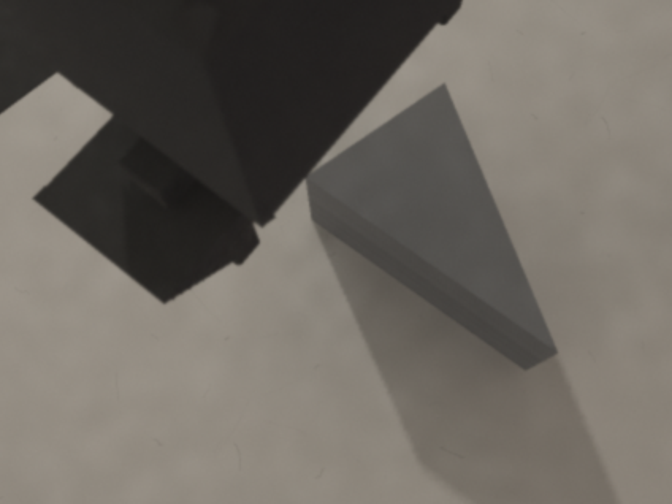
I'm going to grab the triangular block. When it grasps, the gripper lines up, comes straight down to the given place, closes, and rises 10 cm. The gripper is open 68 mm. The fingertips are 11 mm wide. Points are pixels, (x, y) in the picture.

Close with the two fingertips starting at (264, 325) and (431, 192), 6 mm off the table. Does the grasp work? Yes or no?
No
